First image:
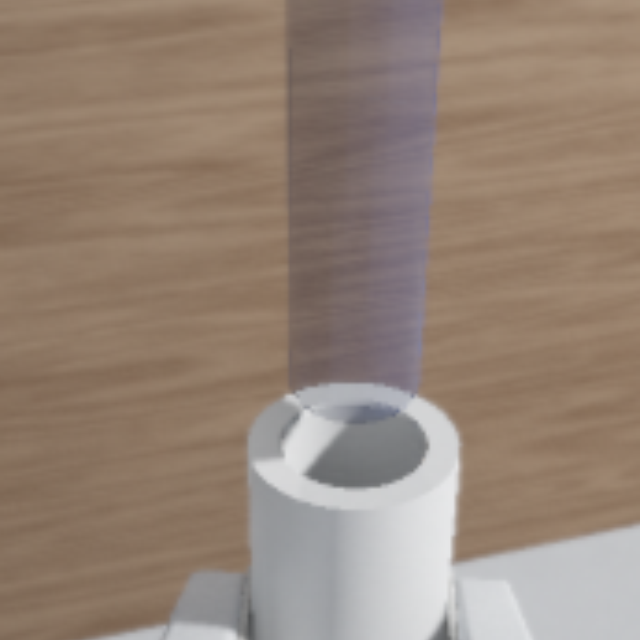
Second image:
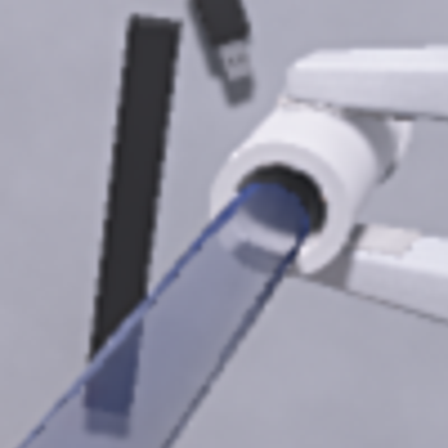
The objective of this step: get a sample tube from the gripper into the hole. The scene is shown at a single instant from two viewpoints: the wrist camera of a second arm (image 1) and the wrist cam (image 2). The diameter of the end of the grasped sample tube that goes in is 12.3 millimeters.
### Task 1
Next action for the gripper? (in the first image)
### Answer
It's lined up and straight, so guide it straight in.
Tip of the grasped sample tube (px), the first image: [353, 389]
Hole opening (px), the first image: [353, 442]
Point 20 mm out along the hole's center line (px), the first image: [358, 258]
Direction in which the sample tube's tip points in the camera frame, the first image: [-0.02, 0.82, 0.57]
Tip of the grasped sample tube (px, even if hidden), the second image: [267, 222]
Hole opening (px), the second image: [279, 210]
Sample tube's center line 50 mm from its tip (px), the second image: [169, 352]
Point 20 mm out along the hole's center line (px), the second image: [246, 253]
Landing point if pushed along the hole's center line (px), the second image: [276, 210]
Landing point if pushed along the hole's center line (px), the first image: [352, 439]
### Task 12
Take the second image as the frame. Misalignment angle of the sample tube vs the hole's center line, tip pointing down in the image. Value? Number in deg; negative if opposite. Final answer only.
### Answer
0
